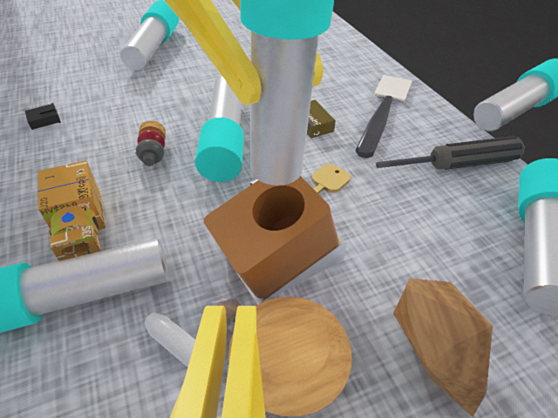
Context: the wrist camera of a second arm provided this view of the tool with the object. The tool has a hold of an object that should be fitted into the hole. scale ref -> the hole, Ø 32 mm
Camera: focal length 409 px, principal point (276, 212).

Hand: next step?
Swing the object's back end 20° left and 5° towards the camera, pivoting on its tip. Move the object 7 mm left. Then push it straight in.
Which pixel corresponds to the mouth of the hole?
(278, 207)
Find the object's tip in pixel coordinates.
(276, 169)
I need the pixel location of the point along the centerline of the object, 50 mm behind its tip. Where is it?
(281, 82)
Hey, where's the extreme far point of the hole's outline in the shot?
(270, 188)
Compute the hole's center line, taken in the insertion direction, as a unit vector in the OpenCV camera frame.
[0.25, 0.54, 0.81]
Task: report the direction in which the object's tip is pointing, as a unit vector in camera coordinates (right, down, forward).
[-0.05, 0.70, 0.71]
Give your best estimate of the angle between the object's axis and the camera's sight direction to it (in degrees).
50°
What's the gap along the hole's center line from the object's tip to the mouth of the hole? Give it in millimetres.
30 mm
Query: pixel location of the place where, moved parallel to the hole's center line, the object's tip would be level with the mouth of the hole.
(288, 200)
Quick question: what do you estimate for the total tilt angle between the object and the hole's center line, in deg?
20°
